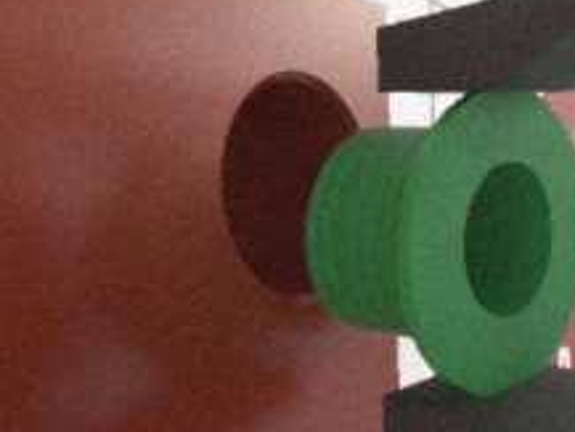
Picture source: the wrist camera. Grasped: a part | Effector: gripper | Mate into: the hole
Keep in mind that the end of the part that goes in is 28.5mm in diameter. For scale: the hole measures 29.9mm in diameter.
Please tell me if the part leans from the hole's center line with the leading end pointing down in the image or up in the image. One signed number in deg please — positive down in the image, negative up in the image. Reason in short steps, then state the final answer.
Leading end at [381, 227]
20 mm back along its center line: [497, 237]
If it were straight, that would be at [508, 218]
The difference has a component of 17.5 px down in the image
At about 7.83 px/mm, that's 17.5 / 7.83 = 2.2 mm
Its back end leans asin(2.2 / 20) = 6° that way, so its leading end points up in the image
So: -6

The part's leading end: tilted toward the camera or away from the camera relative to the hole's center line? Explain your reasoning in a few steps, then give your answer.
Leading end at [381, 227]
20 mm back along its center line: [497, 237]
If it were straight, that would be at [508, 218]
The difference has a component of 10.7 px toward the camera
At about 3.53 px/mm, that's 10.7 / 3.53 = 3.0 mm
Its back end leans asin(3.0 / 20) = 9° that way, so its leading end points away from the camera
So: Away

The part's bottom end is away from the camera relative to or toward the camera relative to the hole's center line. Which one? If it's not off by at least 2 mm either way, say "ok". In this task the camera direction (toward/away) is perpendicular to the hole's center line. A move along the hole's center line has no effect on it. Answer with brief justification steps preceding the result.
Leading end at [381, 227], hole at [305, 185]
Gap along the axis ≈ 7.0 mm
Pushed straight in, it lands at [341, 230]
Its miss has a component of 32.4 px away from the camera
Scale that way ≈ 4.44 px/mm
Offset = 32.4 / 4.44 = 7.3 mm
So: Away

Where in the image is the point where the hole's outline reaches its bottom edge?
[313, 294]

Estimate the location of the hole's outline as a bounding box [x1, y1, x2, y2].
[228, 78, 369, 295]

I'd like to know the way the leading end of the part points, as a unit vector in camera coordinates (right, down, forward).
[-0.79, 0.00, 0.61]
